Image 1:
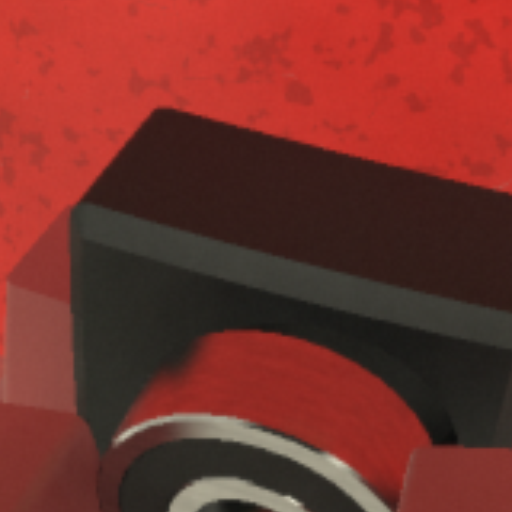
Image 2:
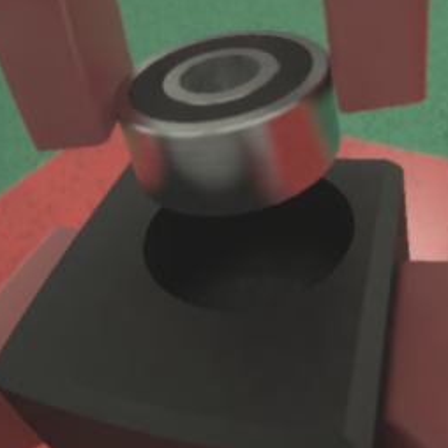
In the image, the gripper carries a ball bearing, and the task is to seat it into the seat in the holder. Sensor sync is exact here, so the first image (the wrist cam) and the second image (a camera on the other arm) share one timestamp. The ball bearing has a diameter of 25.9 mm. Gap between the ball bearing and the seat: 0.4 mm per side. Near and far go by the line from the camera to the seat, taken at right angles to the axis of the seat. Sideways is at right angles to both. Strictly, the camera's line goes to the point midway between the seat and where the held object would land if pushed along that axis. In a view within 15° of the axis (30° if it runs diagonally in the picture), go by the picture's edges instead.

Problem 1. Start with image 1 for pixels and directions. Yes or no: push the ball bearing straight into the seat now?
No. Move the ball bearing 2 mm right and 5 mm away from the camera. Then slide it straight in.
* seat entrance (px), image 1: (314, 438)
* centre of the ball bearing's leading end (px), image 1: (285, 455)
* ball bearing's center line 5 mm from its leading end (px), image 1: (269, 497)
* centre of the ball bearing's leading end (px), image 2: (237, 148)
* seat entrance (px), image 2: (246, 228)
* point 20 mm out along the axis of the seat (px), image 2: (211, 82)
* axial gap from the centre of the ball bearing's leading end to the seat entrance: 8 mm
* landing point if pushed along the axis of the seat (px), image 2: (249, 200)
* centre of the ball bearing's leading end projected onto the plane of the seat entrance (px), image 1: (306, 392)
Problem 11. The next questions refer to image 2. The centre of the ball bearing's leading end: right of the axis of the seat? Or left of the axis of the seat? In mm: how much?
1 mm right
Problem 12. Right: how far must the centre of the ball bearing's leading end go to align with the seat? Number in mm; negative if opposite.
-1
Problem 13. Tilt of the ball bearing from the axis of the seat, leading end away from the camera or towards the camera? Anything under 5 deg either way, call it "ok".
ok
